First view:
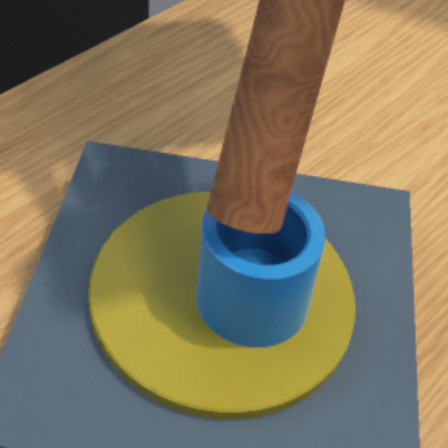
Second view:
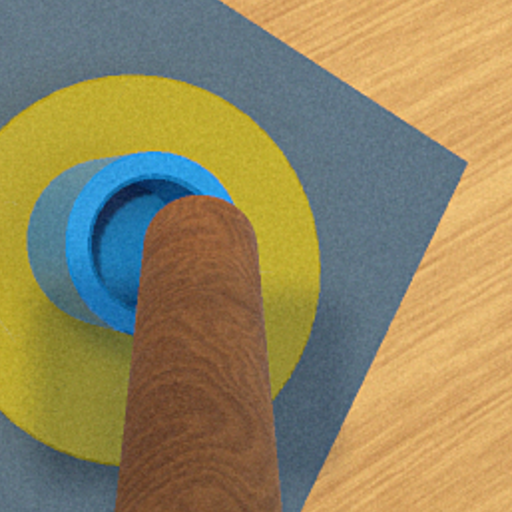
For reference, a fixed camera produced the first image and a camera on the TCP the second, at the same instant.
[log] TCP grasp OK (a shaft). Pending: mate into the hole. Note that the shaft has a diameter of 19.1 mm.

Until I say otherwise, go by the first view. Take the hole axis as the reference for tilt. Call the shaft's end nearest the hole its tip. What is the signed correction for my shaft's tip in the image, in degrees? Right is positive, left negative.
6°
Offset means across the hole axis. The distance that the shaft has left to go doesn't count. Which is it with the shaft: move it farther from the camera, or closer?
Move it farther from the camera, 2.3 mm.
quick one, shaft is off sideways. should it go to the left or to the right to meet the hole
to the right
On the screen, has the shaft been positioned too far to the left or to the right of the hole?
It has been positioned too far to the left.
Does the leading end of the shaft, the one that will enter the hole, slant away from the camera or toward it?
toward
